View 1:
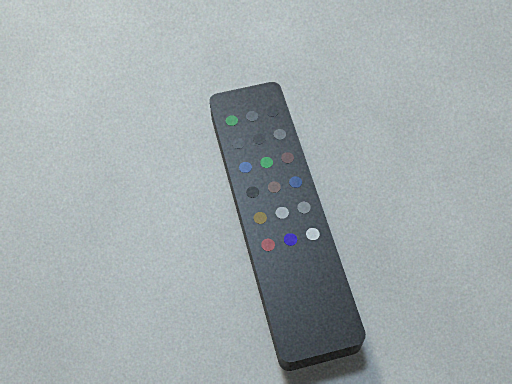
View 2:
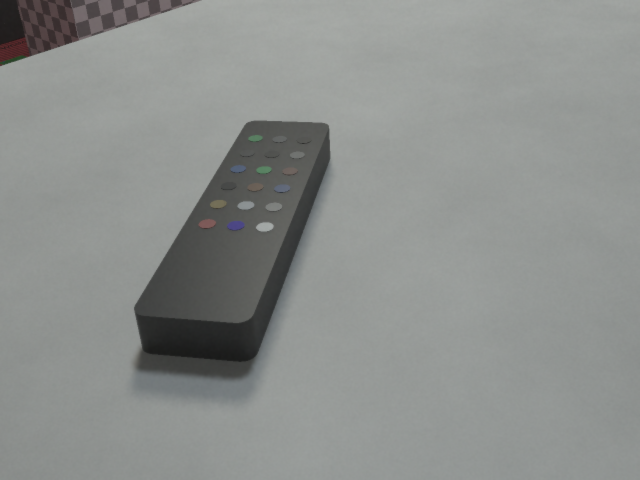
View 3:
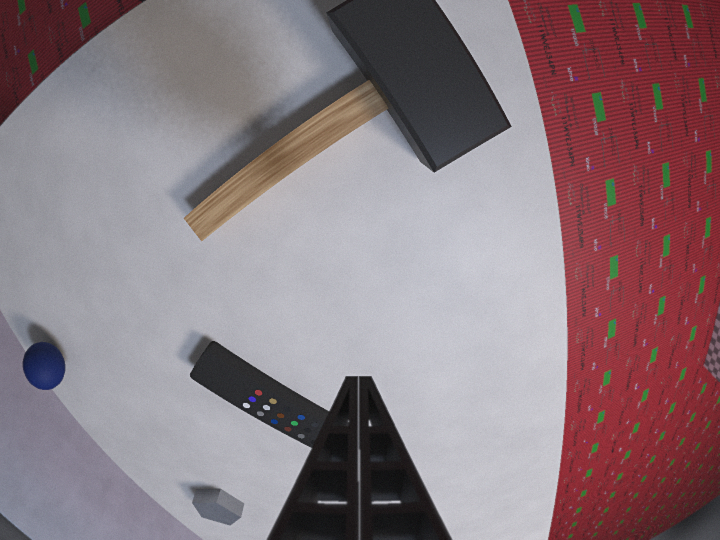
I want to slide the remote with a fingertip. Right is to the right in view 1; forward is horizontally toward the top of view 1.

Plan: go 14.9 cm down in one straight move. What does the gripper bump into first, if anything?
Nothing
